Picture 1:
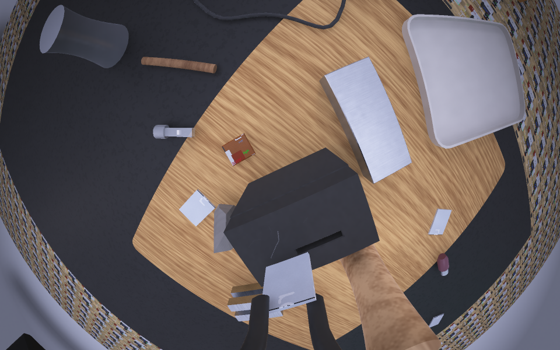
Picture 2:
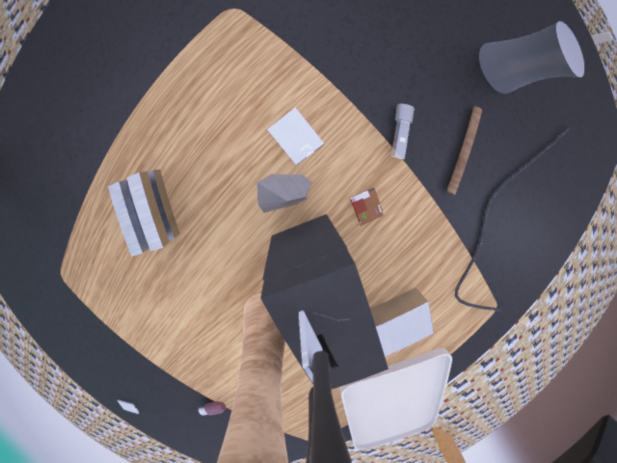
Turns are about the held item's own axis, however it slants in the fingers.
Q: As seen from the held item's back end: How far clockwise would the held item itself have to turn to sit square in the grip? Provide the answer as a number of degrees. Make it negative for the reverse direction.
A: 24
